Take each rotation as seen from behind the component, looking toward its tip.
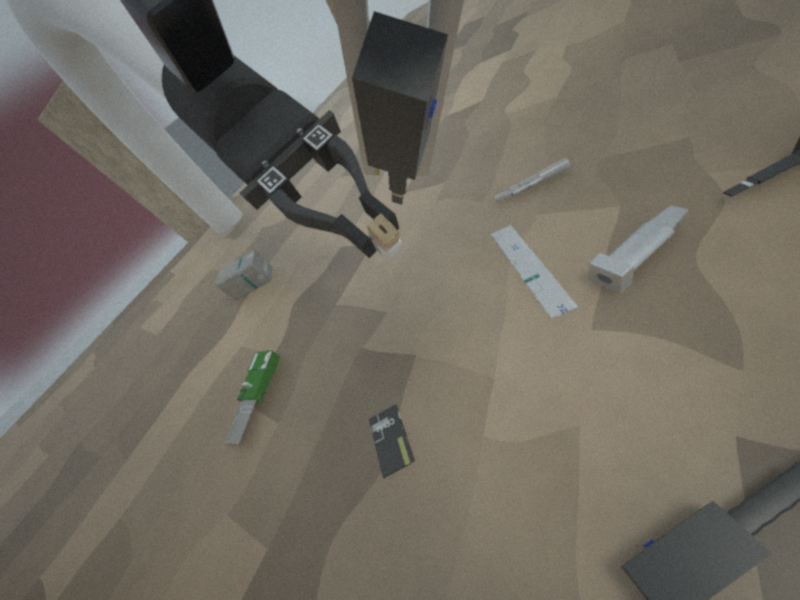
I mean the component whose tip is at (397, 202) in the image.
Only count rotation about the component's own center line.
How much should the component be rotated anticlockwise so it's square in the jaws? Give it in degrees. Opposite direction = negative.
17
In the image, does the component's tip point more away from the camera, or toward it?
Away
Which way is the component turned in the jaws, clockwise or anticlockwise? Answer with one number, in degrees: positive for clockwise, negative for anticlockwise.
17
